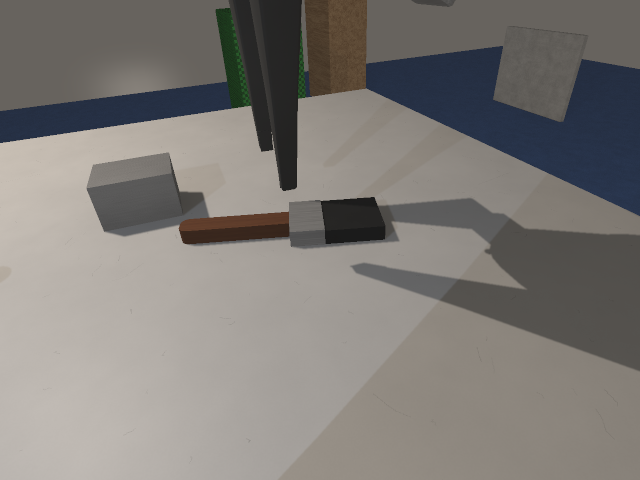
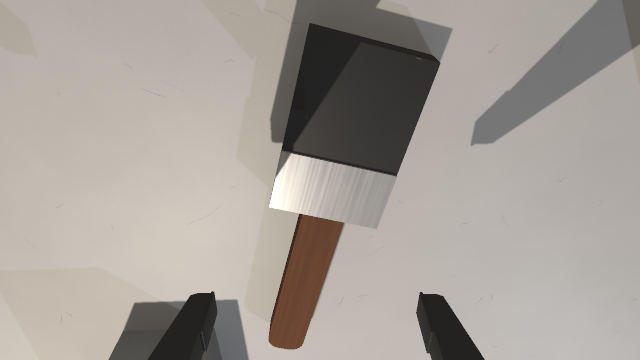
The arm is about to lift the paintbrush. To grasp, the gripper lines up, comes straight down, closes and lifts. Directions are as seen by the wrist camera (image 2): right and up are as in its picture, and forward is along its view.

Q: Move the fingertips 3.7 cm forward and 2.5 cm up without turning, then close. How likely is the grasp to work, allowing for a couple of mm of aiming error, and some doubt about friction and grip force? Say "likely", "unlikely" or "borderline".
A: borderline

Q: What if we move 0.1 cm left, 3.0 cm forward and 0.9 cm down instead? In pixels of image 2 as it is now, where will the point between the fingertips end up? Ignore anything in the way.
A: (314, 302)

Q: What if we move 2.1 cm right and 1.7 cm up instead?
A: (380, 252)

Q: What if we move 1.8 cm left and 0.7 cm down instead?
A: (262, 324)

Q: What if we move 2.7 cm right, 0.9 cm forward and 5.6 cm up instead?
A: (394, 137)

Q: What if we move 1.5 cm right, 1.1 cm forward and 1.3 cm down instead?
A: (359, 328)

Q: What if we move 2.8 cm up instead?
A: (317, 217)

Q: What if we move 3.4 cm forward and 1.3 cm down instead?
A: (317, 308)
